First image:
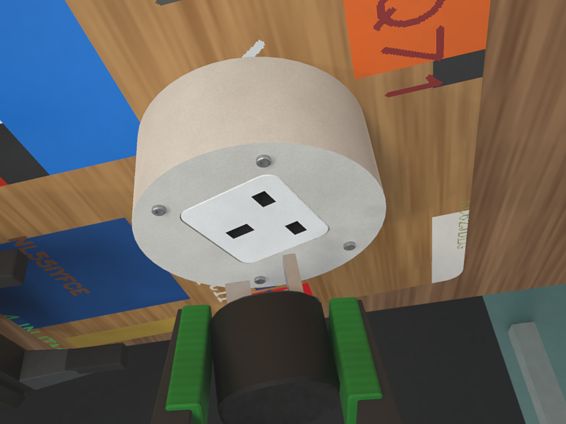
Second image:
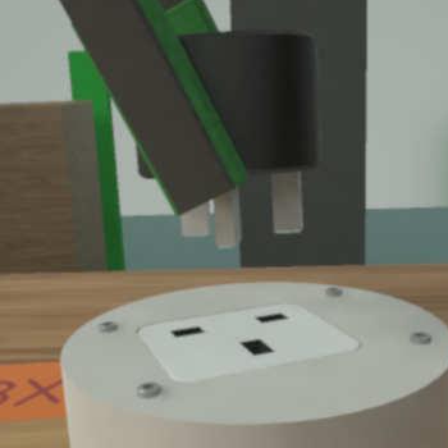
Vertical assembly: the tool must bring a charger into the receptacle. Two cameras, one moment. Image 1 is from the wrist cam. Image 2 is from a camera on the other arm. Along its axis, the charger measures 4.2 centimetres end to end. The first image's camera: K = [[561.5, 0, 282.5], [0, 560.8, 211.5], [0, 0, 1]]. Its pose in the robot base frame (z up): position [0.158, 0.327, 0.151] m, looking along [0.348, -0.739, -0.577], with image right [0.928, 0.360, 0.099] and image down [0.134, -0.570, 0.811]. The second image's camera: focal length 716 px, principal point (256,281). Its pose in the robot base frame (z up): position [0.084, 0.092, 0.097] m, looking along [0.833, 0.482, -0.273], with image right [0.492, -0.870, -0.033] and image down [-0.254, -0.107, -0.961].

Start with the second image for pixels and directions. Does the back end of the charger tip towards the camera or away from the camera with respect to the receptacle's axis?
Away
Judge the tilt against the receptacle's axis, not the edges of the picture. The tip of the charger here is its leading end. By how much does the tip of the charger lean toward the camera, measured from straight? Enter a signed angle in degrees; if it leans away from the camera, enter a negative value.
4°
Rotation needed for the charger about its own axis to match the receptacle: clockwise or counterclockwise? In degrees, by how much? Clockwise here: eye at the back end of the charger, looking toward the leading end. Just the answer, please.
Counterclockwise, 30 deg
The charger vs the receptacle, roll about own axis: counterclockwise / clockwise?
Clockwise
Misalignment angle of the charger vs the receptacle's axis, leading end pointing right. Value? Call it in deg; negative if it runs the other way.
1
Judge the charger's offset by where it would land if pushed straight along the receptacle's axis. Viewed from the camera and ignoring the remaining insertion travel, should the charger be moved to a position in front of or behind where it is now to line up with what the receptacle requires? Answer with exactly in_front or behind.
behind
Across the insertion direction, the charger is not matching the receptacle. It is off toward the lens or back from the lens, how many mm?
Toward the lens, 1 mm.
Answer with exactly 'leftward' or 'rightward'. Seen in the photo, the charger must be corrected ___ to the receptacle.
rightward
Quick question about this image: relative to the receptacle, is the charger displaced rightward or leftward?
It's displaced leftward.
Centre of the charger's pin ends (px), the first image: (260,280)
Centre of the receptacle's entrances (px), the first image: (257,223)
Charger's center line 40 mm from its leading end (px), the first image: (279,400)
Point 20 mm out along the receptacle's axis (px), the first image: (261,273)
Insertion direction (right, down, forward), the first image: [-0.10, -0.81, 0.58]
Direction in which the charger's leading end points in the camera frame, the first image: [-0.16, -0.78, 0.60]
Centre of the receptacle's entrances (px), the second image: (244,336)
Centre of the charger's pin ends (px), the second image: (235,239)
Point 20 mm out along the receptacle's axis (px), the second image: (241,253)
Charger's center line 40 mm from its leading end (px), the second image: (223,53)
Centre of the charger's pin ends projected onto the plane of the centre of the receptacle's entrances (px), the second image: (239,337)
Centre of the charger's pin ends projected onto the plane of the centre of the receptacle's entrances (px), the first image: (255,222)
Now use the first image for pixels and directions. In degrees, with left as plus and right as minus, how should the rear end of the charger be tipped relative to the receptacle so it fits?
+4°
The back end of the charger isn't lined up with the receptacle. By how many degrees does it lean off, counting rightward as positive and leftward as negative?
+4°
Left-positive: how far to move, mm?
-1 mm
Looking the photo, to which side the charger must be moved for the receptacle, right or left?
Right
